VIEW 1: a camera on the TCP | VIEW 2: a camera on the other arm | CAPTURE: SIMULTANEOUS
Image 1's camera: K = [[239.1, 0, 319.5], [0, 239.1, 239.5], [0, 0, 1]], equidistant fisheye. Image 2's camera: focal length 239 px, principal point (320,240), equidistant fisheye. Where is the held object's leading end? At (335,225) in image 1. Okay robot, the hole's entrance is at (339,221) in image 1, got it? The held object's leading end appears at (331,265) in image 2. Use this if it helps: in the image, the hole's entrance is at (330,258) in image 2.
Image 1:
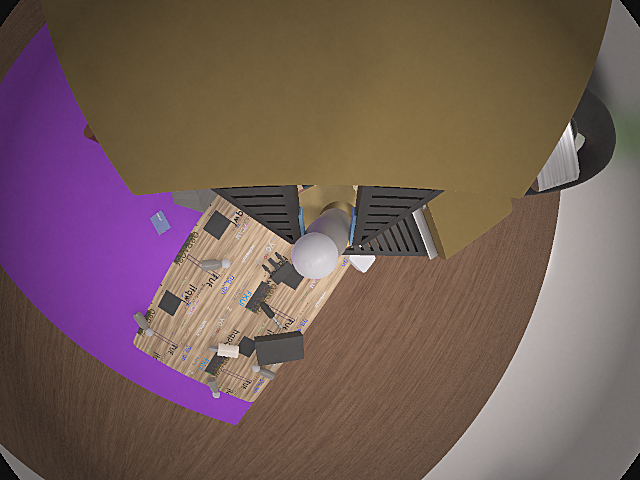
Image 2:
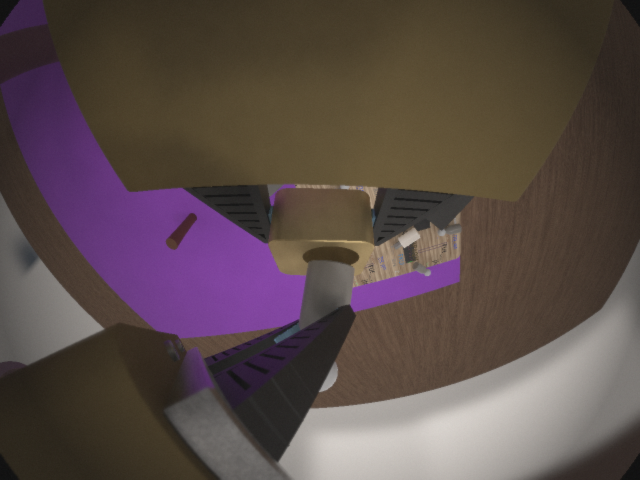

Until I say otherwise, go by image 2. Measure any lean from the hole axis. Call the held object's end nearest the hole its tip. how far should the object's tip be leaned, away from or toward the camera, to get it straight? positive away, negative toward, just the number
+9°

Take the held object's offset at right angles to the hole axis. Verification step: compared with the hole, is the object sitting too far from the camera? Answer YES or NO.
YES

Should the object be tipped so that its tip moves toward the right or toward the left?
Its tip should move toward the left.
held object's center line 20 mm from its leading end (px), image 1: (326,238)
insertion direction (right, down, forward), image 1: [0.03, -0.34, 0.94]
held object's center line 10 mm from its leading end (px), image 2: (327,292)
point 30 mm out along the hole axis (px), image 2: (329,343)
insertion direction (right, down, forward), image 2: [0.03, -0.89, 0.45]
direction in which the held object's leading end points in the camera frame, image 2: [0.14, -0.95, 0.29]
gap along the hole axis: 1.8 mm
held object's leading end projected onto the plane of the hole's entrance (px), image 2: (331,260)
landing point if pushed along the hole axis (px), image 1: (335,224)
